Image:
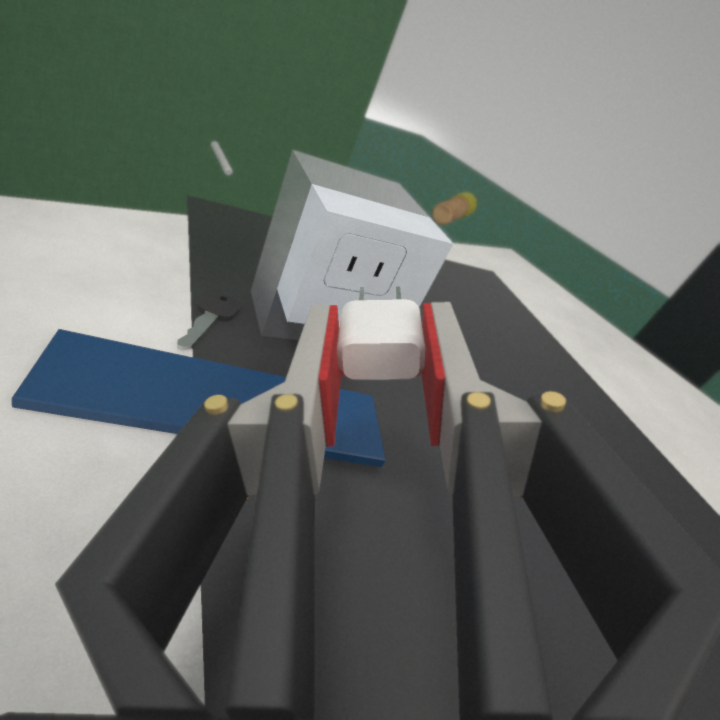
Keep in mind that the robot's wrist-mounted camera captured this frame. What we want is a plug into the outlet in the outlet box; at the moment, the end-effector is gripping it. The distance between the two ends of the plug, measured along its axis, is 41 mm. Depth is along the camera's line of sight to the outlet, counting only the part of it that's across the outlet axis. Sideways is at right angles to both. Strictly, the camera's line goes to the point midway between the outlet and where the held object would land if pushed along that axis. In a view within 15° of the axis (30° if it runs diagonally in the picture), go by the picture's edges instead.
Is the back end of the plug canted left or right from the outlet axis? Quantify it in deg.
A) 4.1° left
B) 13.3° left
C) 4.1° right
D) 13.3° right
B
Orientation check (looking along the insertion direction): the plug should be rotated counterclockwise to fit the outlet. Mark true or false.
False
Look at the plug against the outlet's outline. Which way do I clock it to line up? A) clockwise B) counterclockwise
A
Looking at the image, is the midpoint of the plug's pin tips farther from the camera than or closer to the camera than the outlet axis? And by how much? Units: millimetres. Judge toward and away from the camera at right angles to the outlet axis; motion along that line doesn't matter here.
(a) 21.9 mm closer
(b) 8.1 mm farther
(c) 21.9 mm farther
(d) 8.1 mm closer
d
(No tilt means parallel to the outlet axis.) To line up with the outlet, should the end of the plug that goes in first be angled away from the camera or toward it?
toward
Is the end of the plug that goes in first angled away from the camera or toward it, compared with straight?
away
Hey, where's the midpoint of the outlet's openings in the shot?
(365,266)
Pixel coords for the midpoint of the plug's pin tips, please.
(380,294)
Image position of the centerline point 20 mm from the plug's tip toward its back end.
(380,323)
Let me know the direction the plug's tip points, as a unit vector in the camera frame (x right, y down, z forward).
[0.03, -0.57, 0.82]
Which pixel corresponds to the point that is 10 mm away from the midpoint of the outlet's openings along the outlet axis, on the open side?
(373,279)
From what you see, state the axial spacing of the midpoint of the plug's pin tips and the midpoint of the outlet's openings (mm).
29.0
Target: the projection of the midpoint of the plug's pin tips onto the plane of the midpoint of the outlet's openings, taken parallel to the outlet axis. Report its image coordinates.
(356,253)
